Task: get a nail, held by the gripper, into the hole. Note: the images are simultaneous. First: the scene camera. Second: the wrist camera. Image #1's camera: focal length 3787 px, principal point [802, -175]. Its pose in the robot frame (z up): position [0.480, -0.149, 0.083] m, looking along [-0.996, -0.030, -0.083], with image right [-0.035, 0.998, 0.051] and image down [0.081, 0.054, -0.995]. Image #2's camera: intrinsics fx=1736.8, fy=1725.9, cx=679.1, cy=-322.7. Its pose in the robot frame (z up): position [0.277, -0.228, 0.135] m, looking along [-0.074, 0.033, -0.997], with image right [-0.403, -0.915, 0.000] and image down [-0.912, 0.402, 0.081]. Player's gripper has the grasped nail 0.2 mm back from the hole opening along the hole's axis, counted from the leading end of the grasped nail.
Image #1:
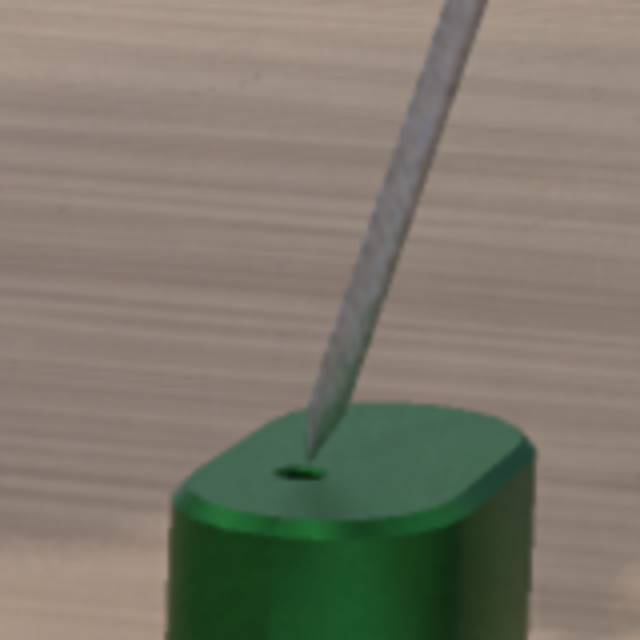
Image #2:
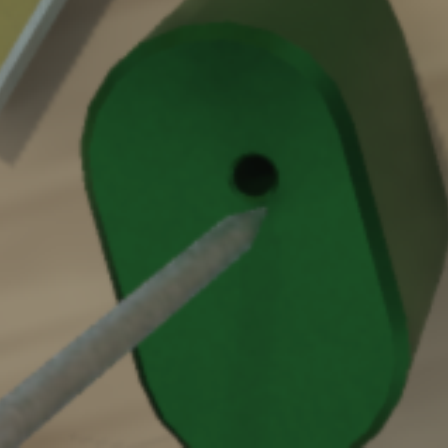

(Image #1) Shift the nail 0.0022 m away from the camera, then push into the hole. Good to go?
Not yet. That move goes the wrong way. Swing the nail's rear end 16° left and 6° away from the camera, pivoting on its tip. Shift the nail 0.0022 m towards the camera. Then slide it straight in.
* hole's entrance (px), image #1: [300, 473]
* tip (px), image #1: [308, 461]
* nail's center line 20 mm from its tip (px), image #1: [408, 169]
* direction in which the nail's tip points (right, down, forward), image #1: [-0.33, 0.93, 0.15]
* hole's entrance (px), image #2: [253, 177]
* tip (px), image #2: [265, 209]
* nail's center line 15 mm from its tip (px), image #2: [134, 318]
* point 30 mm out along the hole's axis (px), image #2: [104, 401]
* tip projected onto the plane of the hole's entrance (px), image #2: [266, 208]
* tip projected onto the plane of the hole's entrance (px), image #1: [308, 464]
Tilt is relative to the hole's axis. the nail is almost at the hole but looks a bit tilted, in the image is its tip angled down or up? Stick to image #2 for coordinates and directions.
its tip is angled up.
